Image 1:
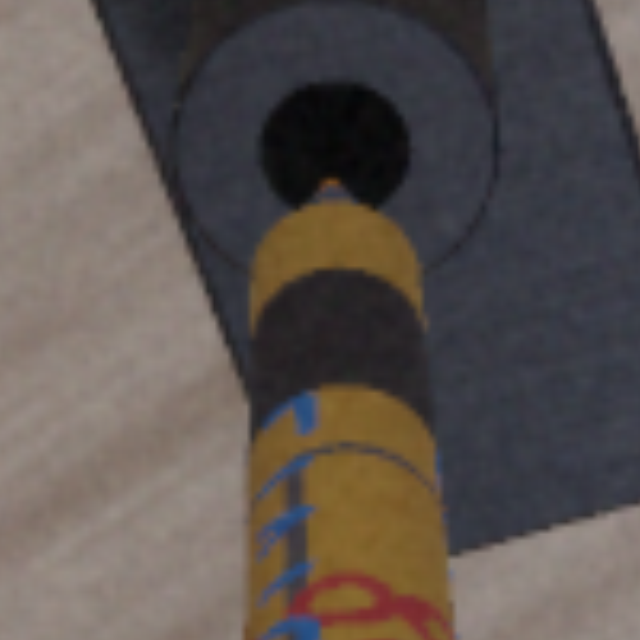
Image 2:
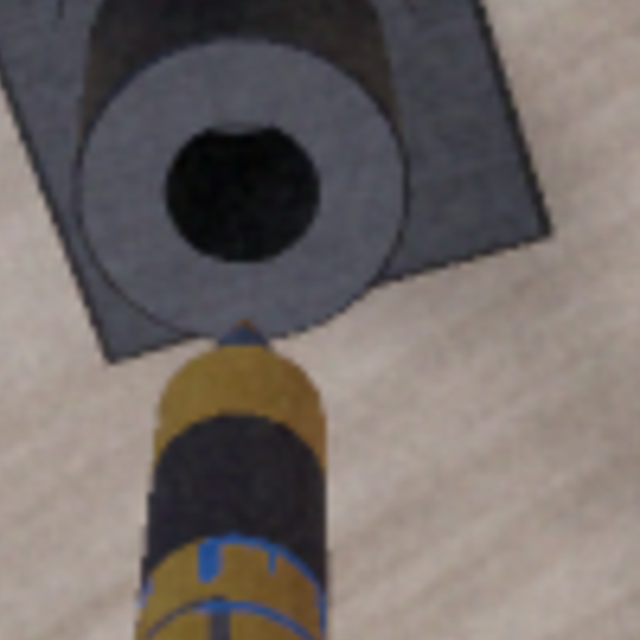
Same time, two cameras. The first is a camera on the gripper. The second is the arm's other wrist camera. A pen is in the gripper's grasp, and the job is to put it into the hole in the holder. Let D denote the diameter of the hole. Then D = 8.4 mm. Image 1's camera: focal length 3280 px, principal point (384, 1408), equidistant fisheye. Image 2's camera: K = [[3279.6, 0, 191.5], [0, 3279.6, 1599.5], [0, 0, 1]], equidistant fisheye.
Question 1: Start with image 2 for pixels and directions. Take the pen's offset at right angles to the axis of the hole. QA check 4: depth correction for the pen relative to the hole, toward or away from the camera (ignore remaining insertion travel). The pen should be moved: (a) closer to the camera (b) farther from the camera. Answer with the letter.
a

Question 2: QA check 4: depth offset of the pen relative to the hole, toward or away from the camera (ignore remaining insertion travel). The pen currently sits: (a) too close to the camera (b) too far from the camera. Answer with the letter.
b

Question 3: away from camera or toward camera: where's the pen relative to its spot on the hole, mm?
away from camera, 2.7 mm

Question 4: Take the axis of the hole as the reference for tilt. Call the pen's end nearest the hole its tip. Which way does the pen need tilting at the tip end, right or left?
Left

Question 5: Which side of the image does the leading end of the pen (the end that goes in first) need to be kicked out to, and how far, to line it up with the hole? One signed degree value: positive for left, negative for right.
2°

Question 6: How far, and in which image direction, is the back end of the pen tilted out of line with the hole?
2° to the left
